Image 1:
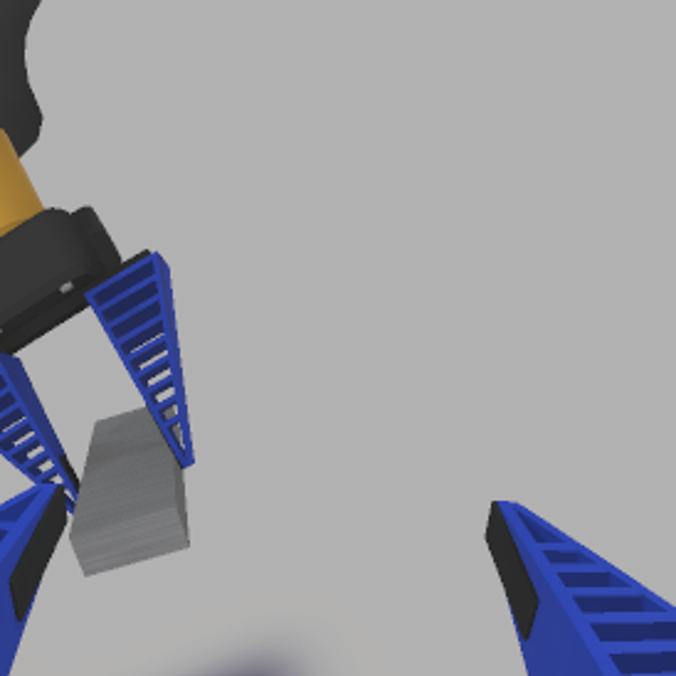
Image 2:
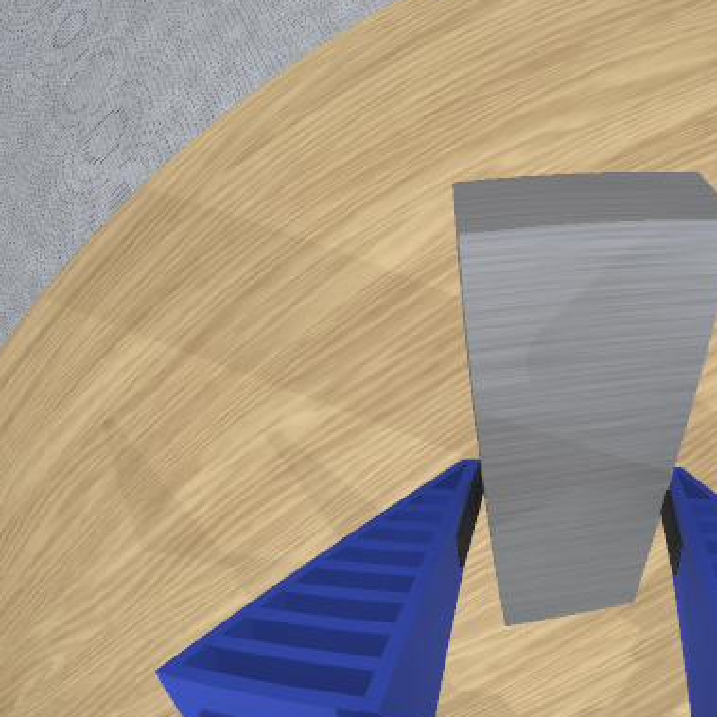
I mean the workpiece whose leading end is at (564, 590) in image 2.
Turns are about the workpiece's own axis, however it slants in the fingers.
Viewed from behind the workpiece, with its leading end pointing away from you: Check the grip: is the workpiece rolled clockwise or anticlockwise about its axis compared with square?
anticlockwise

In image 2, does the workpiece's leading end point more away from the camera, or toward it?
away
